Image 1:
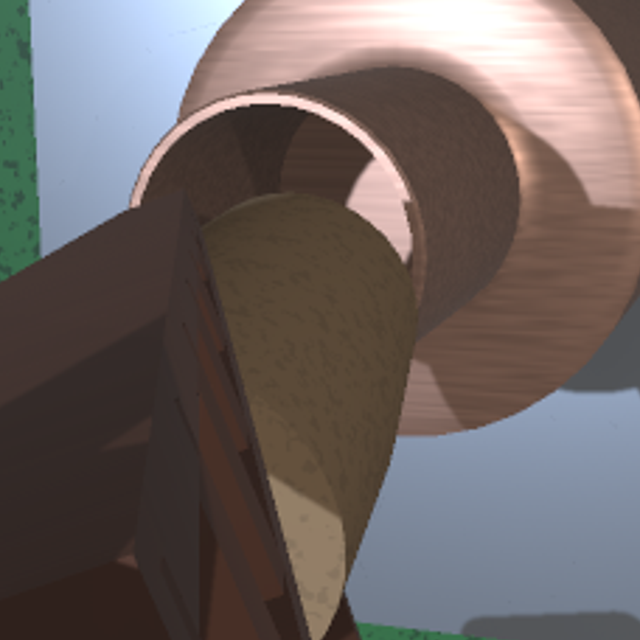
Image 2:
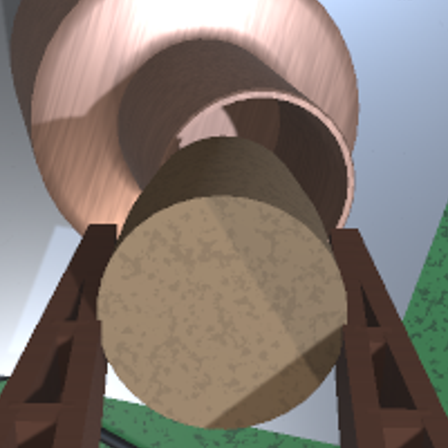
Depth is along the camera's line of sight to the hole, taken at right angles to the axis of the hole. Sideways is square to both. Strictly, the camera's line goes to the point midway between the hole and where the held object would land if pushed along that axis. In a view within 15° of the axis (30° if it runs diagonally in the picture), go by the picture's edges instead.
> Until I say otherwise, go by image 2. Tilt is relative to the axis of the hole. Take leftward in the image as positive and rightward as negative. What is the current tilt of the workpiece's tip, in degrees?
-12°
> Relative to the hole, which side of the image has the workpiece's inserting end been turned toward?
Right
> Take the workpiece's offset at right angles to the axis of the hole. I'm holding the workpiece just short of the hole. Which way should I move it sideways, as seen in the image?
Right.
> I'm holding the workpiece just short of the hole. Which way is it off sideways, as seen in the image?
Left.
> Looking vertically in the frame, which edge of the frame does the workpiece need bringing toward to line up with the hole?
The top edge
